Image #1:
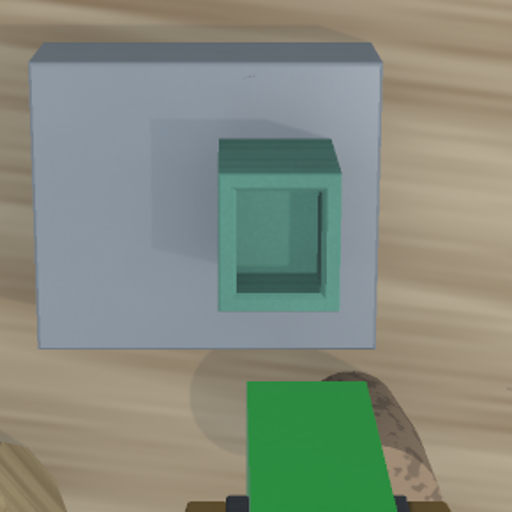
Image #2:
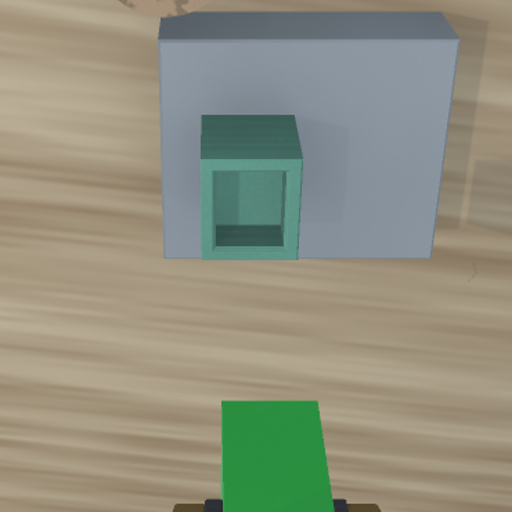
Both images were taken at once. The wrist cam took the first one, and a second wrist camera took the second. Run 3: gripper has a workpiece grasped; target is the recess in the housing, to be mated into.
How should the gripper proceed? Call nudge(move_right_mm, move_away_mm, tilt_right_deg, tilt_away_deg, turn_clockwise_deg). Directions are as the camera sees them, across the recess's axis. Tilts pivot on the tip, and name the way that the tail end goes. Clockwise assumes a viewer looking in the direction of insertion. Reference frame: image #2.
nudge(0.3, -0.2, 0, 0, 0)
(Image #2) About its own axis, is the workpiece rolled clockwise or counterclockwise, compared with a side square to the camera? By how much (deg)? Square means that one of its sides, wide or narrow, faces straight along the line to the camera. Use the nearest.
5 deg clockwise
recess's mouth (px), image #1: [279, 244]
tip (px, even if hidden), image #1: [305, 448]
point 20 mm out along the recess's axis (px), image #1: [284, 288]
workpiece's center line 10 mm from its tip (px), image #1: [310, 494]
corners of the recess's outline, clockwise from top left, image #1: [236, 192], [322, 192], [321, 294], [236, 294]
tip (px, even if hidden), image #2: [267, 442]
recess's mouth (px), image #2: [250, 212]
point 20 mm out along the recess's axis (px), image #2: [254, 262]
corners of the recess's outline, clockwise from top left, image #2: [216, 173], [287, 173], [283, 248], [216, 248]
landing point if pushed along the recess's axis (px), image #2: [249, 212]
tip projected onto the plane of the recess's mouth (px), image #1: [280, 243]
